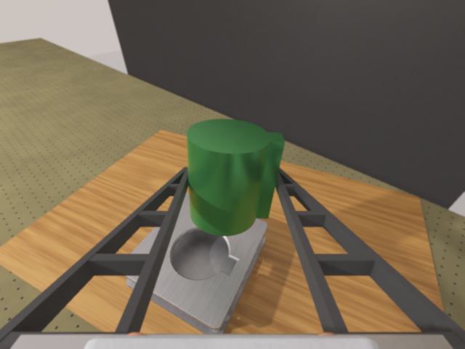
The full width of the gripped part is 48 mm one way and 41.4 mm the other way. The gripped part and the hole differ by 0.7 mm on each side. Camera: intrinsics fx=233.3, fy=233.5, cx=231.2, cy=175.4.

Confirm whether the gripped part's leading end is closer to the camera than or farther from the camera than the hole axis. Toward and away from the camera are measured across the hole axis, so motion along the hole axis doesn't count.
Closer

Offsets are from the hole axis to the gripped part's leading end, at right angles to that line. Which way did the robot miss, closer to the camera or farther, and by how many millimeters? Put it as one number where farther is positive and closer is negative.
-2.7 mm

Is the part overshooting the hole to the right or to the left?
right

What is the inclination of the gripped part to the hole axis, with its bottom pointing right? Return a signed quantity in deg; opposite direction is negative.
-4.7

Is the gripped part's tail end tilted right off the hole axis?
Yes

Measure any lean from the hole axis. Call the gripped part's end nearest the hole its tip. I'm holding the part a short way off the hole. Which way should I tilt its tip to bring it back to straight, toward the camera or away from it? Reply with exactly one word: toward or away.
away

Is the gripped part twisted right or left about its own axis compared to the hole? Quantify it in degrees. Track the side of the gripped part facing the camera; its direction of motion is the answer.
Right, 26.8 degrees

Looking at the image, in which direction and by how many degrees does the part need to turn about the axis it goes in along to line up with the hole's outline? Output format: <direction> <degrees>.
clockwise 26.8
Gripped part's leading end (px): (223, 210)
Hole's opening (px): (200, 250)
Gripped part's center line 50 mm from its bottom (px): (228, 135)
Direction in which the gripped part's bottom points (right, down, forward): [-0.07, 0.83, 0.55]
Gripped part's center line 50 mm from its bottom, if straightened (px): (221, 141)
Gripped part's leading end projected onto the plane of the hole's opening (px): (224, 250)
